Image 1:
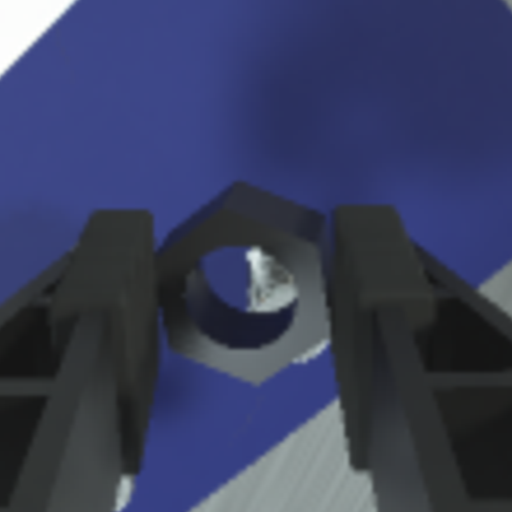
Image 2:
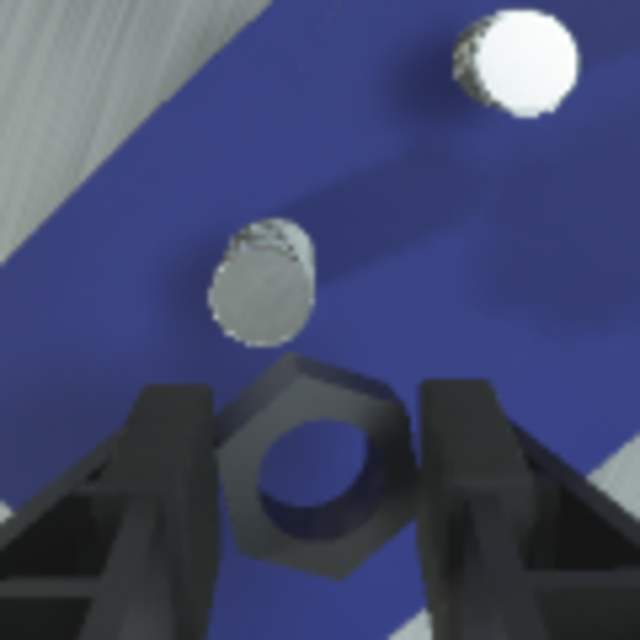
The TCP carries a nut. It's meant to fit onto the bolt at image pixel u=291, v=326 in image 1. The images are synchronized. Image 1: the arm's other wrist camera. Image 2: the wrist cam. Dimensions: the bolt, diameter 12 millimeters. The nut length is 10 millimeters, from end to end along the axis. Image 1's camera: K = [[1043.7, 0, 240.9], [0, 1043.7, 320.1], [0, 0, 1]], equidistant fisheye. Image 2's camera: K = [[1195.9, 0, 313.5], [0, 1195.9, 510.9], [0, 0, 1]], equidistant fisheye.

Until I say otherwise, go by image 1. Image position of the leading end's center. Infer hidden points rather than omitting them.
(254, 264)

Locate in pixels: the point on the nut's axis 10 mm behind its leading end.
(240, 298)

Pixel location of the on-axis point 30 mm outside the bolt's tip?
(301, 442)

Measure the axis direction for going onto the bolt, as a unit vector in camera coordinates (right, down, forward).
[0.01, -0.43, 0.90]

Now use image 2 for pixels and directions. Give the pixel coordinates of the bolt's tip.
(261, 297)

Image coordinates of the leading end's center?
(306, 449)

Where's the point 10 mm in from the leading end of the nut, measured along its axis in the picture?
(321, 481)

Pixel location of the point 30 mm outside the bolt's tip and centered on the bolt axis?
(244, 363)

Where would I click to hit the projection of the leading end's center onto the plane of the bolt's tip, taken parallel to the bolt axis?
(308, 416)

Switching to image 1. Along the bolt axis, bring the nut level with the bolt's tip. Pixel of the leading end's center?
(253, 230)

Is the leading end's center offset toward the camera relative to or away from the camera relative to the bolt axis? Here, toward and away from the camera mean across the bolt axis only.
Toward

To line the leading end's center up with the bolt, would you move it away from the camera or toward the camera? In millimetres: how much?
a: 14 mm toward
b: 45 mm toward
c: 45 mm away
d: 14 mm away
d

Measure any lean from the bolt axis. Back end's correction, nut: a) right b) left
a

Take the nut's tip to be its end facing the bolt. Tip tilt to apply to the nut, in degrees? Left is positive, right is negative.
+9°

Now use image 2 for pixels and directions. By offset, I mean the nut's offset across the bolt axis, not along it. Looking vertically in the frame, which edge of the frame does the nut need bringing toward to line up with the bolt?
The top edge

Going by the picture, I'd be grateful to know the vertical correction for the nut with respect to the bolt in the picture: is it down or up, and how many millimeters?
Up, 14 mm

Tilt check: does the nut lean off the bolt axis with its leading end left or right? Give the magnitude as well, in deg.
Left, 9°

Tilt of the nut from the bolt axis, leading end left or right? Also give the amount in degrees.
Left, 9°

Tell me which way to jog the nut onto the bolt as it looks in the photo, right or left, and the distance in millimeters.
Left, 5 millimeters
